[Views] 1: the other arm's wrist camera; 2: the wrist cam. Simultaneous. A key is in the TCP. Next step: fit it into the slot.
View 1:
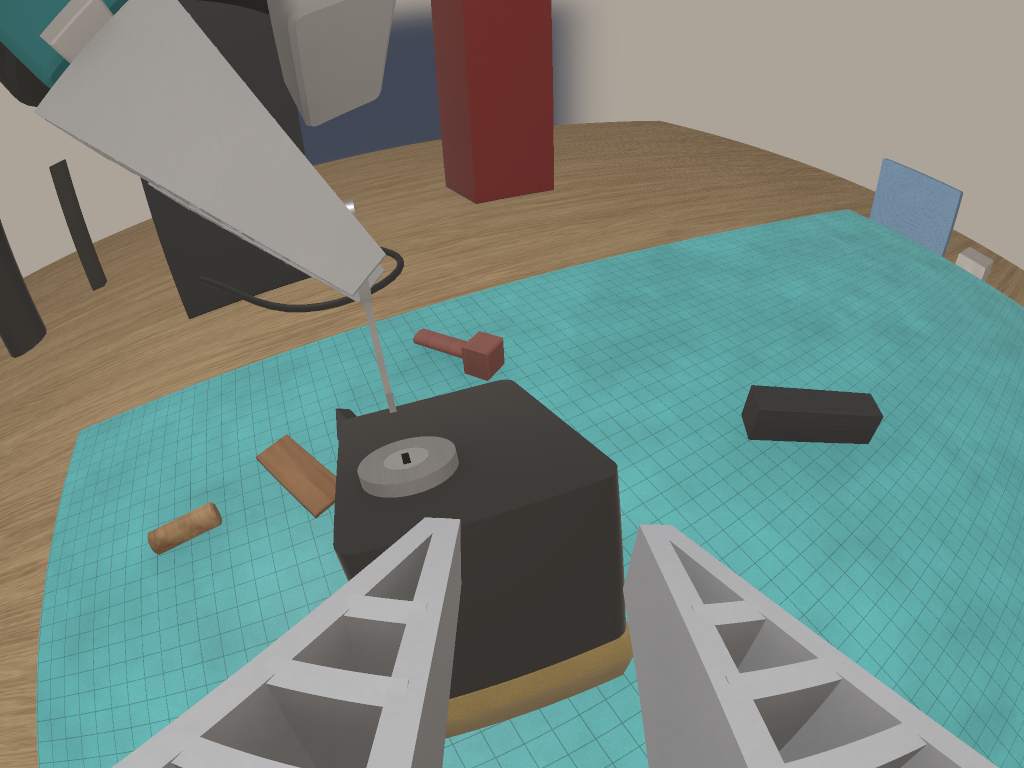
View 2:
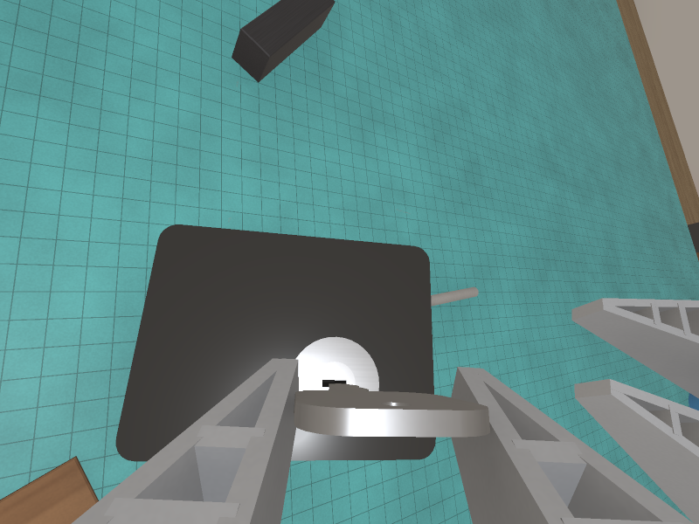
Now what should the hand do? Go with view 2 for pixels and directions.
It's lined up and straight, so push it straight in.
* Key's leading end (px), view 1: (393, 411)
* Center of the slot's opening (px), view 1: (406, 458)
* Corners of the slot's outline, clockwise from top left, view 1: (401, 454), (408, 452), (411, 462), (403, 464)
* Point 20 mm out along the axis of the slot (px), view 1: (388, 391)
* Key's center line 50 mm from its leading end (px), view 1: (351, 226)
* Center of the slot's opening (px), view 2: (334, 383)
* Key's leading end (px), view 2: (340, 387)
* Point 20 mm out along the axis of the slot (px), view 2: (344, 388)
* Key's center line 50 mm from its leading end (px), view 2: (394, 415)
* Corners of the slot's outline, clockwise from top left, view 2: (322, 379), (346, 380), (346, 387), (322, 387)
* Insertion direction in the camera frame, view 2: [-0.16, 0.28, 0.95]
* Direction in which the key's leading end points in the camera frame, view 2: [-0.16, 0.28, 0.95]
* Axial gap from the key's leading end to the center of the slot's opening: 14 mm
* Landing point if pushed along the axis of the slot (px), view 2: (334, 383)
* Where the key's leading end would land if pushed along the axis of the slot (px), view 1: (405, 458)
